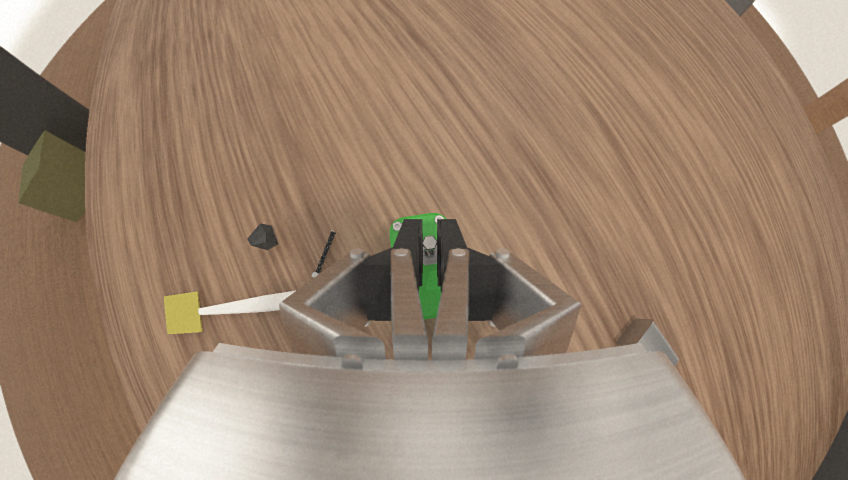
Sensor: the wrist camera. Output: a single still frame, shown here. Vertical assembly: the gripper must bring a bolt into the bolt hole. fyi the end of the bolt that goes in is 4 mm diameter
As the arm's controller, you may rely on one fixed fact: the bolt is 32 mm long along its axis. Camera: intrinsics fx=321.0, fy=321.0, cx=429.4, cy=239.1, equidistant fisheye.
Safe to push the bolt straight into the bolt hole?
Yes. It's lined up and straight, so guide it straight in.
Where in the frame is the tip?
[429, 252]
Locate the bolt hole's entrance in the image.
[429, 252]
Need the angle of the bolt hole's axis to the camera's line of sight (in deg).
8
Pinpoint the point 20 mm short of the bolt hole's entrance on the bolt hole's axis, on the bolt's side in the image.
[429, 246]
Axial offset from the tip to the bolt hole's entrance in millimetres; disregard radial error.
Hard to tell from nearly end-on: about 0 to 7 mm. A look from the side would help.
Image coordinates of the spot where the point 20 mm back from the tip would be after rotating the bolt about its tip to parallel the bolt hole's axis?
[429, 246]
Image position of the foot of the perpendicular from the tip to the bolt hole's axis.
[429, 252]
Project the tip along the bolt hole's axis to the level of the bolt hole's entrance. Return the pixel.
[429, 252]
